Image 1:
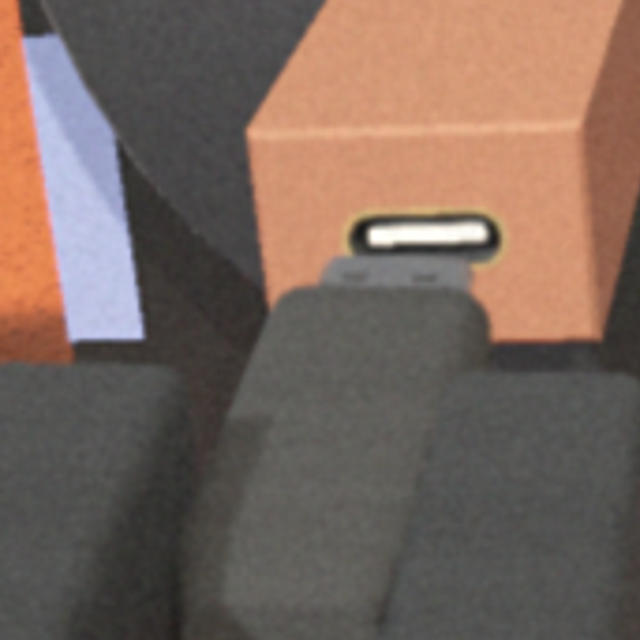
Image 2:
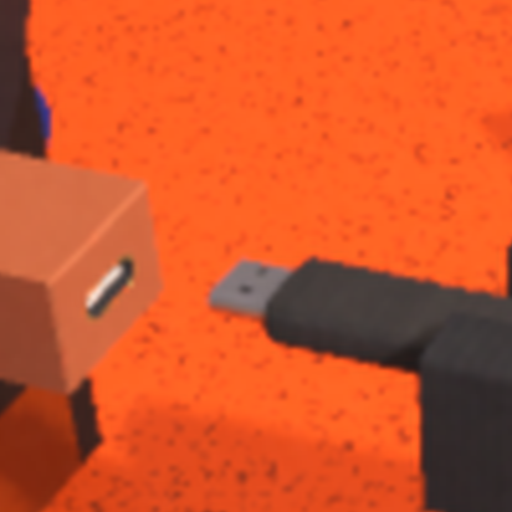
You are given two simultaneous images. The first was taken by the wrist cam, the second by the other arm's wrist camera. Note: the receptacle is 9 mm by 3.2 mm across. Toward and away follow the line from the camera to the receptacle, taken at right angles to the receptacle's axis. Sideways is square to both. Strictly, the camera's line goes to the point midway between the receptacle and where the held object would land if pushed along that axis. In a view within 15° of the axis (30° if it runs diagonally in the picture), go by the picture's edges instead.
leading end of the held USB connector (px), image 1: (399, 276)
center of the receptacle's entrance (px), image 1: (425, 239)
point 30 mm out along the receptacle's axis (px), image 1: (334, 455)
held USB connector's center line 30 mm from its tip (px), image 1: (317, 531)
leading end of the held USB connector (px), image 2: (225, 284)
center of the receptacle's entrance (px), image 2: (110, 288)
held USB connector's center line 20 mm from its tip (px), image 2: (409, 324)
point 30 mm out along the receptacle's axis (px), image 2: (375, 347)
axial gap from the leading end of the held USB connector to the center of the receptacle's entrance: 13.2 mm
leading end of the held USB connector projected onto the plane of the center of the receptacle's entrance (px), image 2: (110, 259)
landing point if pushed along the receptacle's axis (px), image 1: (434, 192)

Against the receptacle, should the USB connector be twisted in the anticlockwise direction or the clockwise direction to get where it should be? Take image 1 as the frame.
anticlockwise

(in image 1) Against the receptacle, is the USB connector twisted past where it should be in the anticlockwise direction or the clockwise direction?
clockwise

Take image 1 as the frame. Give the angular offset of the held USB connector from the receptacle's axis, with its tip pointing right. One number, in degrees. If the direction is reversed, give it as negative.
-2.1

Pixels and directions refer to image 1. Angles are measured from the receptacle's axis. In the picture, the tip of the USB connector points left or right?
left

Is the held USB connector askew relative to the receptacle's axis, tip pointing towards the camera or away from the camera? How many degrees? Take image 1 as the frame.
towards, 0.3°

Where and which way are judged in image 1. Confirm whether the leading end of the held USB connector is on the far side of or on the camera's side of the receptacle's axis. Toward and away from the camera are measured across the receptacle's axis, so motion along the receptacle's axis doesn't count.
camera's side

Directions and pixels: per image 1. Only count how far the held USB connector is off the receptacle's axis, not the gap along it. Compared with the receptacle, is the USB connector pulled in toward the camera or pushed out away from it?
Pulled in
